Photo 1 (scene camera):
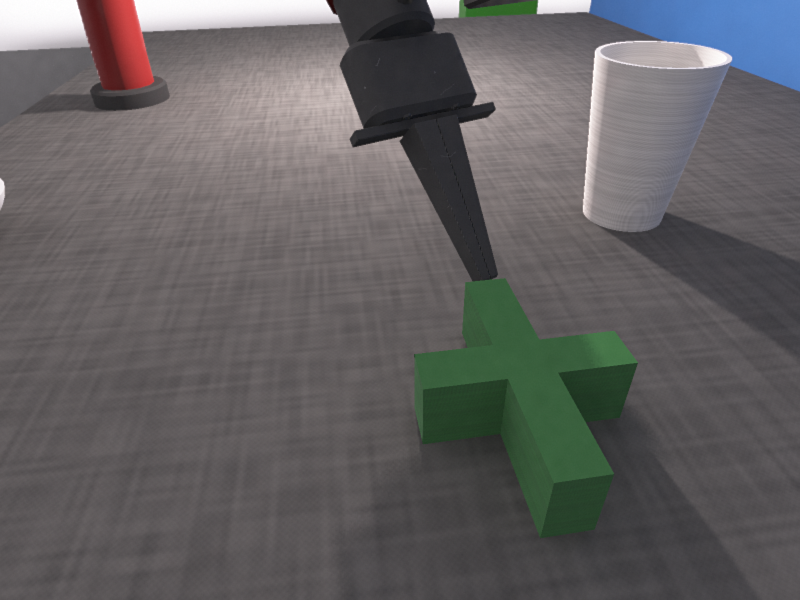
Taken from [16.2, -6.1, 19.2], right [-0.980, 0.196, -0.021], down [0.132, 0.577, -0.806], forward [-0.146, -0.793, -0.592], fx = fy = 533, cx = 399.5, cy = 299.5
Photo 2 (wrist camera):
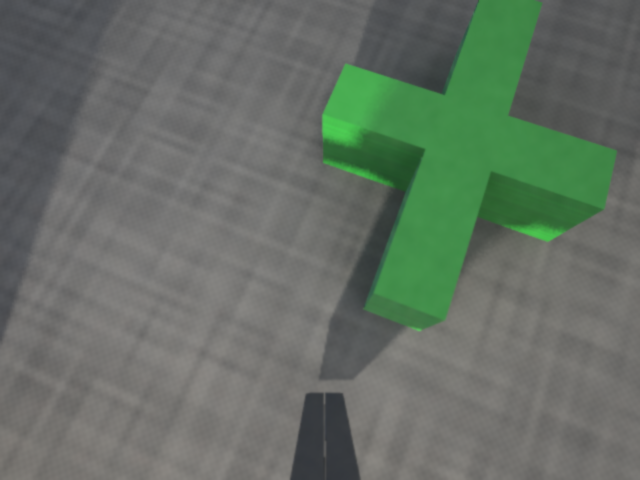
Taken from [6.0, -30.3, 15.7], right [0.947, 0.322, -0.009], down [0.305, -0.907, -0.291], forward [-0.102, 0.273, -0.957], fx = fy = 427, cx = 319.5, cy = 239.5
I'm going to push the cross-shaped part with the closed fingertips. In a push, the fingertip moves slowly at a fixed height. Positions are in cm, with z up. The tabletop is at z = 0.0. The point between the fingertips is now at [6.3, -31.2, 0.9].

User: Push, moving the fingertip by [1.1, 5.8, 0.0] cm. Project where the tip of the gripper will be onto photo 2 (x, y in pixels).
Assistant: [404, 249]

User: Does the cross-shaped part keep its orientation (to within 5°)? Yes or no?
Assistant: Yes

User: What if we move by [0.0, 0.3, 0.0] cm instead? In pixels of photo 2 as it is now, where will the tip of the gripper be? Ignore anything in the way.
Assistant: [327, 394]

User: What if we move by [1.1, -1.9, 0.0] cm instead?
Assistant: [338, 477]
